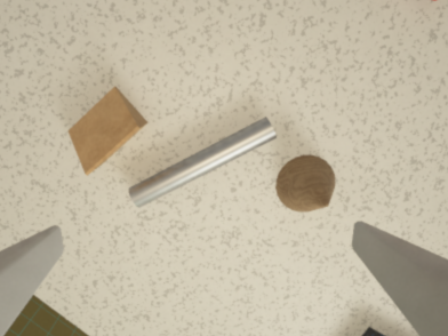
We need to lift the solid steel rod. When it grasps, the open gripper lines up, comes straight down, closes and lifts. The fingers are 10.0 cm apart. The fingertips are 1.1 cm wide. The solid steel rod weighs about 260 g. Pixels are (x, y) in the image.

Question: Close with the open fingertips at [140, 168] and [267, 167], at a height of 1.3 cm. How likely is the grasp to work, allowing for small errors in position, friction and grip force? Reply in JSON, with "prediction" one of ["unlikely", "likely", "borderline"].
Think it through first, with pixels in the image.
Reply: Way in: clear.
The fingers overlap it by 0.6 cm from their tips.
They meet a corner or a slope.
That's too steep for friction to hold.
Answer: {"prediction": "unlikely"}
